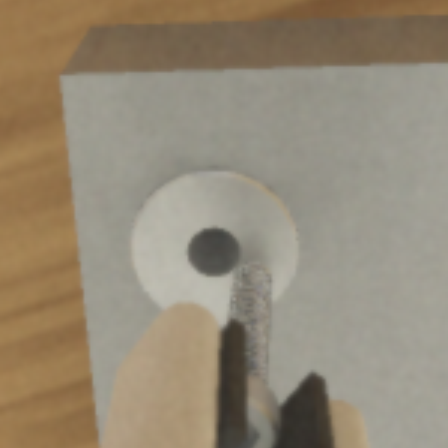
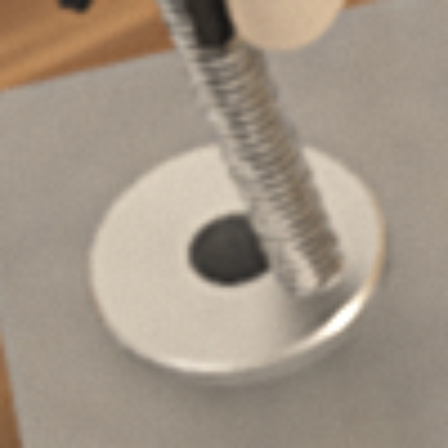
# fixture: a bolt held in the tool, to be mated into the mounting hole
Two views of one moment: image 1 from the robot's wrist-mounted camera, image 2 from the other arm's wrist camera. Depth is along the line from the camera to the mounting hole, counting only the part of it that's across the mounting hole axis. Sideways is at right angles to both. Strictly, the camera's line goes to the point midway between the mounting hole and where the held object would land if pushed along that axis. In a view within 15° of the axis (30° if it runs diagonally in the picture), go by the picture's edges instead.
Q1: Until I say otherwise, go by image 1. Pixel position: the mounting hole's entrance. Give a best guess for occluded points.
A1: x=214, y=252
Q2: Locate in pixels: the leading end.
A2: x=253, y=280
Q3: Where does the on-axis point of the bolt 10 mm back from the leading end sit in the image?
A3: x=249, y=315
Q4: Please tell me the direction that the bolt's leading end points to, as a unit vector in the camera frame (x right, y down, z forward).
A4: [0.05, -0.39, 0.92]
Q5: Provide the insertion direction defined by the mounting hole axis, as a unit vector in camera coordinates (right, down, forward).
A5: [0.00, -0.42, 0.91]
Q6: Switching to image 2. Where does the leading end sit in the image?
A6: x=311, y=269
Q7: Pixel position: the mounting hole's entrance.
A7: x=235, y=249
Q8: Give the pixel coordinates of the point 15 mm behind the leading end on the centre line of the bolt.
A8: x=249, y=121
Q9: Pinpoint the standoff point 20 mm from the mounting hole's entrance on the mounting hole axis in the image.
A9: x=164, y=52
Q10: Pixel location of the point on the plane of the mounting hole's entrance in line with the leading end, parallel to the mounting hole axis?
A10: x=312, y=271
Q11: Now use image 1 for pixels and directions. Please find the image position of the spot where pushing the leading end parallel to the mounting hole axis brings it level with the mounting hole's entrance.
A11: x=253, y=279
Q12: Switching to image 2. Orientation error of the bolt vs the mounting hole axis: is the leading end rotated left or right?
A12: Right
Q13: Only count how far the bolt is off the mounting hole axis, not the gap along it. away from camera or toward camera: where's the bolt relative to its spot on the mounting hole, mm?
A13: toward camera, 4.0 mm
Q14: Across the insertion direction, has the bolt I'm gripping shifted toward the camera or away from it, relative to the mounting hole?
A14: It has shifted toward the camera.
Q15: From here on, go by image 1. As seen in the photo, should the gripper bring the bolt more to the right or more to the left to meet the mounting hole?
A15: It should bring it more to the left.
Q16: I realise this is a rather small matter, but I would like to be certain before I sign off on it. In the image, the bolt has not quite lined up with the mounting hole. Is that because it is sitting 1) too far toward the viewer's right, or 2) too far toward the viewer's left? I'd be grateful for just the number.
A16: 1
